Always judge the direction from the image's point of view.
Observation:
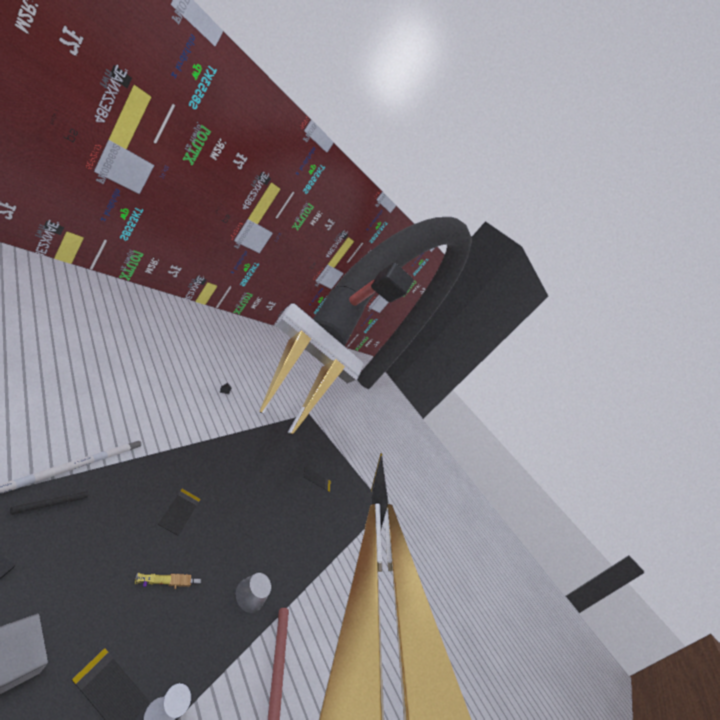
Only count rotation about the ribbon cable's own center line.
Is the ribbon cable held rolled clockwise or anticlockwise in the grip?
clockwise
